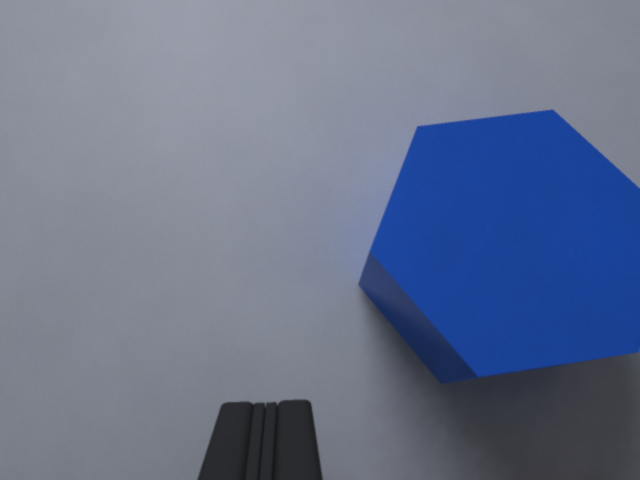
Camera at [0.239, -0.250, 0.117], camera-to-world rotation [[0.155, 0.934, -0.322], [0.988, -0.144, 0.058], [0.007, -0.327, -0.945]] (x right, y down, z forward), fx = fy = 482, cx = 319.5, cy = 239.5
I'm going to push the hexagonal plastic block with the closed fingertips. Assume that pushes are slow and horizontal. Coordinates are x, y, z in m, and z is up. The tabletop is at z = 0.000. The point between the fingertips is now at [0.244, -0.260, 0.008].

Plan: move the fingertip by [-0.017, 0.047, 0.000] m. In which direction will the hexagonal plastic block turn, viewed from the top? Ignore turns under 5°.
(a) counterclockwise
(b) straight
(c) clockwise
a
